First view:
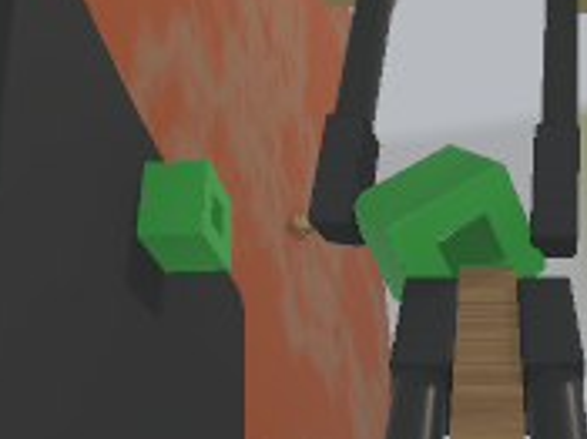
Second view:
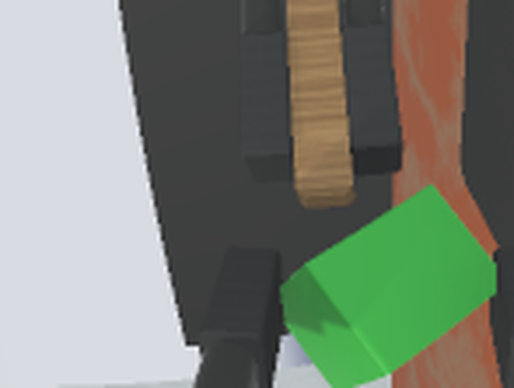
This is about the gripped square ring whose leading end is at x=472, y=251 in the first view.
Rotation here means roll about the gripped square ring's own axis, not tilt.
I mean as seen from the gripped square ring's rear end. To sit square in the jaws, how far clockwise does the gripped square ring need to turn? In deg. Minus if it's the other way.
-25

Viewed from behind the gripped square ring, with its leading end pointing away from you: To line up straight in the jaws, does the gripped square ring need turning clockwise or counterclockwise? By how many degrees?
Counterclockwise, 25°
